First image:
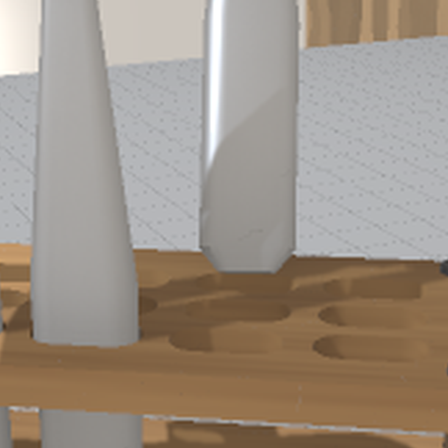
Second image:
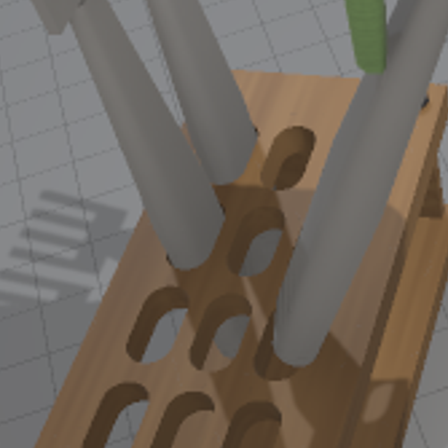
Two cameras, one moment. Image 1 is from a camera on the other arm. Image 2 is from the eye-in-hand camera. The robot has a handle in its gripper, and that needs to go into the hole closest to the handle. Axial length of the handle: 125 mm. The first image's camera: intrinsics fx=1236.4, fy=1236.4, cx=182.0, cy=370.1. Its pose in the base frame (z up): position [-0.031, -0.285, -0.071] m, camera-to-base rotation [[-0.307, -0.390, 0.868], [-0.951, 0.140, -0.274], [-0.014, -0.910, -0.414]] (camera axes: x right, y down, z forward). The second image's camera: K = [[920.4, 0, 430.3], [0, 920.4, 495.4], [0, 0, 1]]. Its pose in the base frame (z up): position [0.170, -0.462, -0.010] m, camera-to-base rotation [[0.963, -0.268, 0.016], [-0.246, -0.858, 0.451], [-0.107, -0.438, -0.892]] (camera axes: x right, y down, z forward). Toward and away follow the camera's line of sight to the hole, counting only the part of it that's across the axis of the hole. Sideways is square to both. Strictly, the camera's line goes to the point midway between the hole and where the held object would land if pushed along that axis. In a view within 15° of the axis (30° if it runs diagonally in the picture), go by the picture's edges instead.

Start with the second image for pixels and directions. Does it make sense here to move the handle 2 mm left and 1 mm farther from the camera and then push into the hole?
No. Swing the handle's rear end 22° left and 14° farther from the camera, pivoting on its bottom. Turn it 12° clockwise, as seen from its rear end. Then make that move, and push it straight in.
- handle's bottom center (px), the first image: [246, 272]
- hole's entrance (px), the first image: [245, 283]
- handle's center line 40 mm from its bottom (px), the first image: [251, 41]
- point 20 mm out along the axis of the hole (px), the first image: [246, 168]
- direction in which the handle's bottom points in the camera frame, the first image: [-0.02, 1.00, -0.03]
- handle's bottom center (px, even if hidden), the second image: [292, 336]
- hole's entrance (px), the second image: [285, 340]
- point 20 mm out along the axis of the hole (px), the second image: [254, 268]
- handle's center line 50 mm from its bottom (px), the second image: [370, 146]
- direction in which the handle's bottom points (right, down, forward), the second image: [-0.34, 0.36, 0.87]
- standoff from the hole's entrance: 1 mm
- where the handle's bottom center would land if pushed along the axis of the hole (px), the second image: [294, 341]
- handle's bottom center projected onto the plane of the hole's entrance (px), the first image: [246, 279]
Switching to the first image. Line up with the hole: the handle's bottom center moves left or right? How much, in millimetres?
0 mm
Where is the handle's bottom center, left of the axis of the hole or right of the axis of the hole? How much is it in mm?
0 mm
